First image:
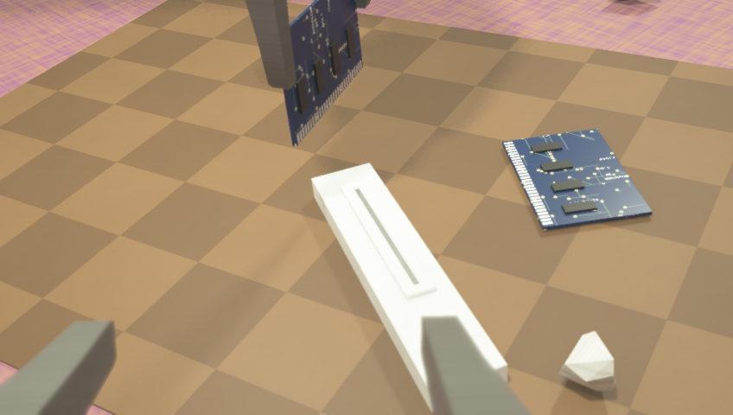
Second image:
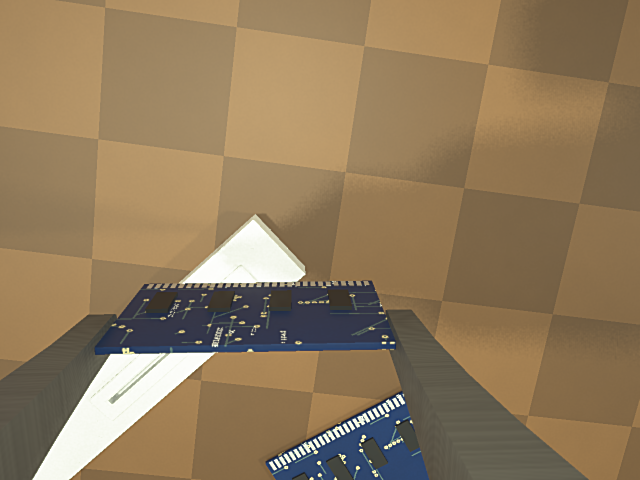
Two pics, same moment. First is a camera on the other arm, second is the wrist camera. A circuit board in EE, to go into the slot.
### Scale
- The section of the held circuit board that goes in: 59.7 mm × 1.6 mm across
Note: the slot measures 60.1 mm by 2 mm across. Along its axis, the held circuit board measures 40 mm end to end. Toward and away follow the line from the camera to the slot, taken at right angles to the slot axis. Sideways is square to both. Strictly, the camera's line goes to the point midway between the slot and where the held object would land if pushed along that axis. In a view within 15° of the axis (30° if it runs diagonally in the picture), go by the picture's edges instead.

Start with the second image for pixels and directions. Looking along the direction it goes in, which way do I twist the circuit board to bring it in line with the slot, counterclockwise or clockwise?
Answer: Twist it 42° counterclockwise.
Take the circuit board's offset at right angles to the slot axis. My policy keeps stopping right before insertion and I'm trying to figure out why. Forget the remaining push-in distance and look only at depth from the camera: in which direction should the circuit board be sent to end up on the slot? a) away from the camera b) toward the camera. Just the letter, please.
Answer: a
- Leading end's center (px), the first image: (330, 104)
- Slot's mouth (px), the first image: (384, 231)
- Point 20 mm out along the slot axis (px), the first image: (379, 184)
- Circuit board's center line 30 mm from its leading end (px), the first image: (320, 28)
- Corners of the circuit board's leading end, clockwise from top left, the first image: (358, 68), (362, 68), (297, 145), (293, 145)
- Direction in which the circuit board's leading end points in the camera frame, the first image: [0.09, 0.80, 0.59]
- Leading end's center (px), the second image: (259, 284)
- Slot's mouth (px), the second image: (174, 346)
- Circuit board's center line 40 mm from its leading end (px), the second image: (246, 348)
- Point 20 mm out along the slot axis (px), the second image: (160, 374)
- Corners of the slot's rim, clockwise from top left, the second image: (108, 400), (238, 285), (242, 290), (112, 404)
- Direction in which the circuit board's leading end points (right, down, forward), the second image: [-0.04, -0.24, 0.97]
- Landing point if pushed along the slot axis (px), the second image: (265, 254)
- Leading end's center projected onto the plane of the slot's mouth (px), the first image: (339, 172)
